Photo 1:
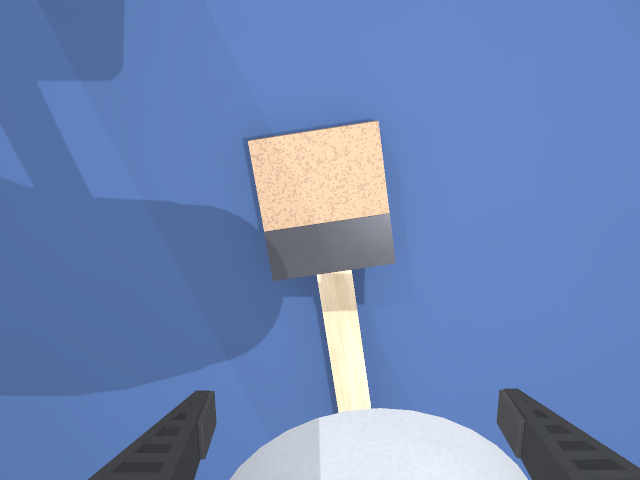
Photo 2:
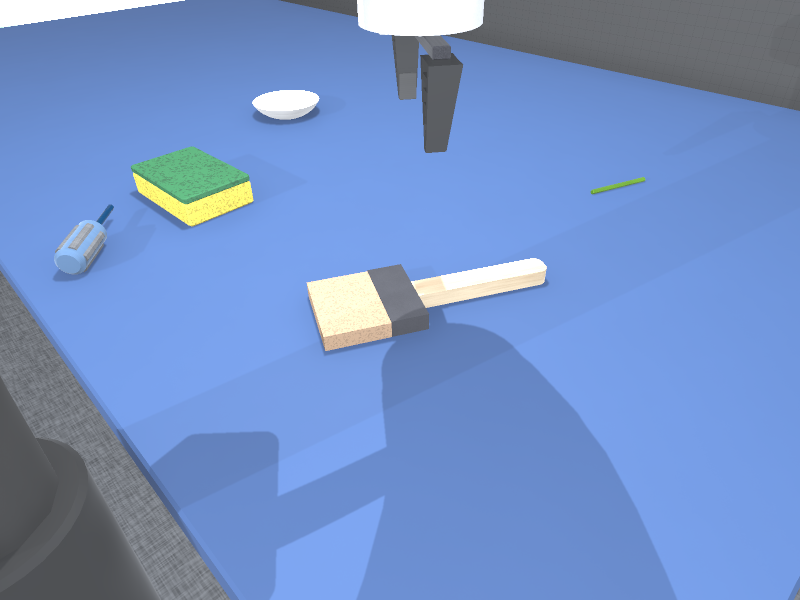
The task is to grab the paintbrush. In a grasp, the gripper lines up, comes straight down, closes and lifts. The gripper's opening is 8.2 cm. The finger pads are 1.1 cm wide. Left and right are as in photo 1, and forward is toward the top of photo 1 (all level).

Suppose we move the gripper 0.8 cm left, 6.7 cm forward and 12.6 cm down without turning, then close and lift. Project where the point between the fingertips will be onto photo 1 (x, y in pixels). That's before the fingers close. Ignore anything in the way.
(324, 146)

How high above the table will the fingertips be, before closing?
0.4 cm

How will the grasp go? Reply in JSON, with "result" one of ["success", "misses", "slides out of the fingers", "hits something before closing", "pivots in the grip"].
{"result": "success"}

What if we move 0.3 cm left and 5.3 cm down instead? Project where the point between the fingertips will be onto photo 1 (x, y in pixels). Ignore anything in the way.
(339, 331)

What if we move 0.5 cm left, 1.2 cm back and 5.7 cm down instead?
(334, 355)
